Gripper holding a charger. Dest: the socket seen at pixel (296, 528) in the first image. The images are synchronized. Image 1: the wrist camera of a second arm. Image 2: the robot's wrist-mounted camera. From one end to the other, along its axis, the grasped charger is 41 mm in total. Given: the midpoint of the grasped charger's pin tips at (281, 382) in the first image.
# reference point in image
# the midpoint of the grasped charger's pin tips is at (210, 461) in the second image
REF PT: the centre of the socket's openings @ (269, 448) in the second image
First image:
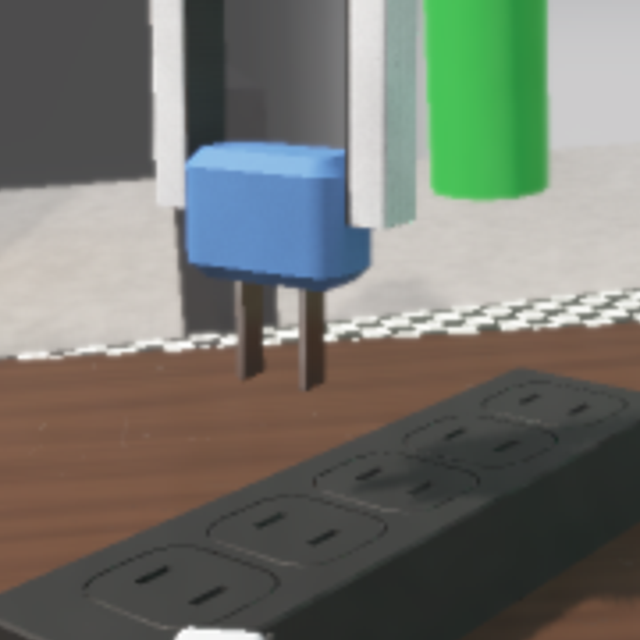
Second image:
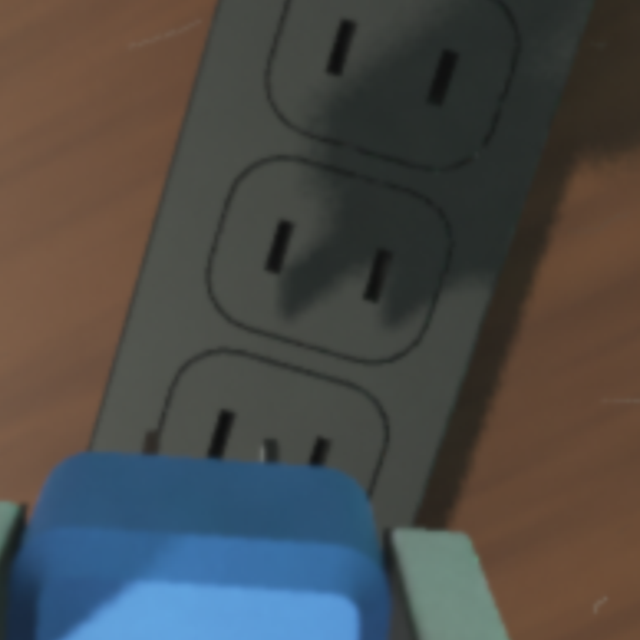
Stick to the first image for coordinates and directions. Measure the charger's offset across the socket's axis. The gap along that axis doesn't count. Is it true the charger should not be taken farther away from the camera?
Yes
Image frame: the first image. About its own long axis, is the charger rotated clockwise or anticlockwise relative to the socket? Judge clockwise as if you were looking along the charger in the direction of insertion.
Anticlockwise
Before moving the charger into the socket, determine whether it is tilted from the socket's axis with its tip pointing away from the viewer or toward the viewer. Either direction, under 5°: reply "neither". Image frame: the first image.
neither
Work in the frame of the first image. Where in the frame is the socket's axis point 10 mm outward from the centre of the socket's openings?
(293, 473)
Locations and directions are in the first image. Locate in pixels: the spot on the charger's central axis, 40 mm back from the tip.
(278, 153)
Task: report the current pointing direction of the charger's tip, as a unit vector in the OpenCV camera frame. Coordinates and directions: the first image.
[-0.02, 0.98, 0.20]
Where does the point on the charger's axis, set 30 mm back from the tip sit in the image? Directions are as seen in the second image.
(200, 590)
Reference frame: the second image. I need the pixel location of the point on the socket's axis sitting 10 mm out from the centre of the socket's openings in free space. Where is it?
(267, 482)
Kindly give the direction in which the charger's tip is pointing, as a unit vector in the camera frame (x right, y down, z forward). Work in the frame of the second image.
[-0.01, -0.14, 0.99]
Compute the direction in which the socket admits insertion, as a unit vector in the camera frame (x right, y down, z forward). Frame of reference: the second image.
[0.02, -0.18, 0.98]
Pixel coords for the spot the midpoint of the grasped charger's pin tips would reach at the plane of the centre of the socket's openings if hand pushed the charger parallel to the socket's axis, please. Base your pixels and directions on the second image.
(221, 386)
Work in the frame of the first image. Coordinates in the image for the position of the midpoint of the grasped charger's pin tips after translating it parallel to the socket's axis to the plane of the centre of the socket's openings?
(288, 506)
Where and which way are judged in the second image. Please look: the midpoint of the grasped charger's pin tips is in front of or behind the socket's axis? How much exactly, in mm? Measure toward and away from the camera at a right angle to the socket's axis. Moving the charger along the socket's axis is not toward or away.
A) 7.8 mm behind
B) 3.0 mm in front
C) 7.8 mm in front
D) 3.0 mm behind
C
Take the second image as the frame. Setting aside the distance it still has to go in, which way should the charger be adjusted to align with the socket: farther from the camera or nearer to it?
Farther
